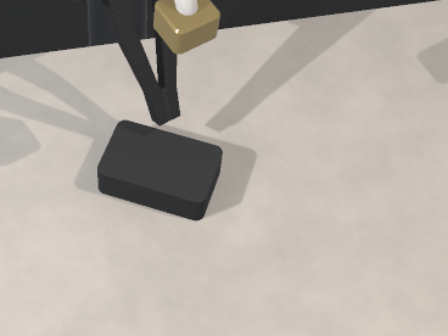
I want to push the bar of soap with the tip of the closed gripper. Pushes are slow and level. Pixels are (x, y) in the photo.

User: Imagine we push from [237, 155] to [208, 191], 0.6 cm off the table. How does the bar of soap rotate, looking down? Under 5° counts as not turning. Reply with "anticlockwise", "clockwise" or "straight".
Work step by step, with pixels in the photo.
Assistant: In the photo, it goes mostly down.
The center of mass is at [160, 169]. Projected to the push's height, it's at [159, 174].
The push's line passes right of the center of mass.
Pushing down, right of the center of mass, turns it clockwise.
Answer: clockwise
